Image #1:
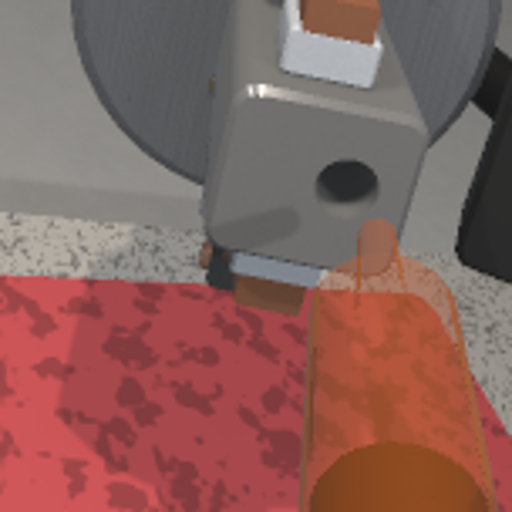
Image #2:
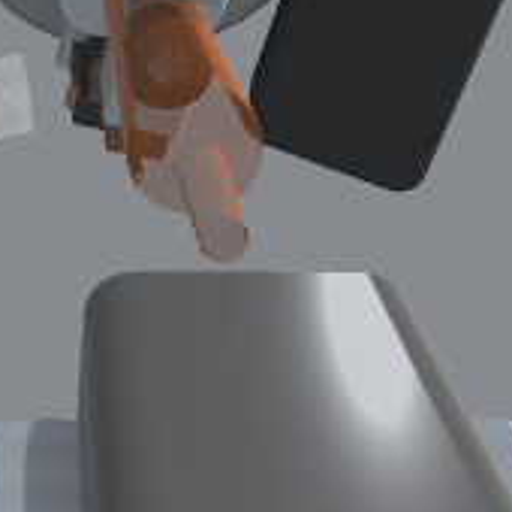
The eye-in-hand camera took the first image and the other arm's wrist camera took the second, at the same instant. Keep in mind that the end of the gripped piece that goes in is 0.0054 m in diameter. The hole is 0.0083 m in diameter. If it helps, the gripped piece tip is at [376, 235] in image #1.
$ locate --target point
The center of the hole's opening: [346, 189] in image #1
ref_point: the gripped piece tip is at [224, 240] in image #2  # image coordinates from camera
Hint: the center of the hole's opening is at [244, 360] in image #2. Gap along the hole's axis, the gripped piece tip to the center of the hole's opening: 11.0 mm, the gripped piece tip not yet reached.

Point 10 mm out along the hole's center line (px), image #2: [219, 271]
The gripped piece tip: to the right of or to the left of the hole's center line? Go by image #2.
Right
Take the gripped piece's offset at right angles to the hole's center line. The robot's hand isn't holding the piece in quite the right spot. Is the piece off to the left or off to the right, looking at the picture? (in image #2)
It's off to the right.
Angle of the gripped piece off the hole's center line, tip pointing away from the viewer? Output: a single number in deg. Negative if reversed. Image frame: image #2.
-6
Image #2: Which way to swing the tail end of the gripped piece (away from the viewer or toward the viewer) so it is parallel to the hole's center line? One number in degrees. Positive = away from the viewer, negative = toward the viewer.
-6
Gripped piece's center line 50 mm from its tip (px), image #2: [161, 46]
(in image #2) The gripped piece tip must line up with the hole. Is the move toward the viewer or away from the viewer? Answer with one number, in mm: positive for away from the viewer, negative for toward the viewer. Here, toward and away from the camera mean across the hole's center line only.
2.1
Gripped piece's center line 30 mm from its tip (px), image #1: [389, 401]
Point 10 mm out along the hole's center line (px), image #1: [355, 230]
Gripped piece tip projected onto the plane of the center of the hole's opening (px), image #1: [365, 190]
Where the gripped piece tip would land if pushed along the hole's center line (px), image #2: [253, 334]
